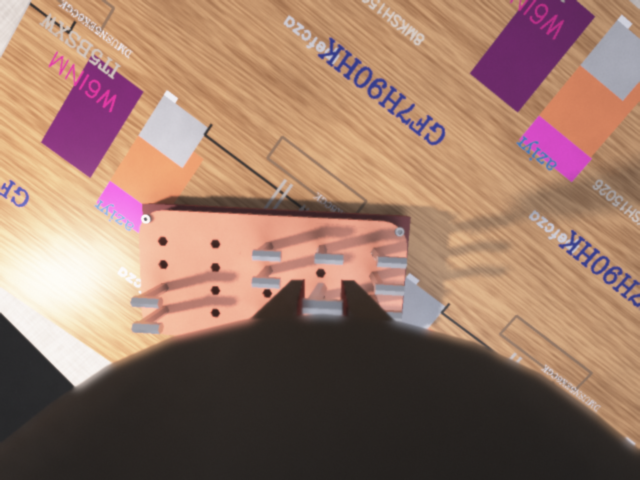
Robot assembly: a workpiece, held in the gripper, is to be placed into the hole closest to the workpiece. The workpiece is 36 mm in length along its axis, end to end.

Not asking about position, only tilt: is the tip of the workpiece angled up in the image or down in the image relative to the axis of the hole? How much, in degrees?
5° down
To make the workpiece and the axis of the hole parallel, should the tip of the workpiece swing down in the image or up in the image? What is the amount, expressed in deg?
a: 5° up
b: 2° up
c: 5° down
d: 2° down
a
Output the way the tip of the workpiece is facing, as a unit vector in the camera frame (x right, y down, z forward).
[0.12, -0.05, 0.99]
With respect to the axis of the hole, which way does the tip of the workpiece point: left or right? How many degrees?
5° right
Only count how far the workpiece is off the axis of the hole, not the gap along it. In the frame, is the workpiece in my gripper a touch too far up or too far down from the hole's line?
up
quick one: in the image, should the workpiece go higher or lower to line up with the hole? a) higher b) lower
b
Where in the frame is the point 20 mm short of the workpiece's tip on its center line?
(315, 297)
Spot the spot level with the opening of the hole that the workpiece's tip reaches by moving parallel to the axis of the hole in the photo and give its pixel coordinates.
(323, 268)
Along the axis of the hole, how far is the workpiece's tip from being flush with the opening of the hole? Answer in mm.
Can't tell exactly from nearly end-on: probably 25 to 46 mm. A side view would help.
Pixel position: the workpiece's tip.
(321, 288)
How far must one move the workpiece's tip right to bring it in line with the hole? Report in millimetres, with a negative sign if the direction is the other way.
-1
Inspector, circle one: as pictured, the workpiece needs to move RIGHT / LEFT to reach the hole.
Left
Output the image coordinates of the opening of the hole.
(320, 273)
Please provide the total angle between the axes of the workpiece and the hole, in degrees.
7
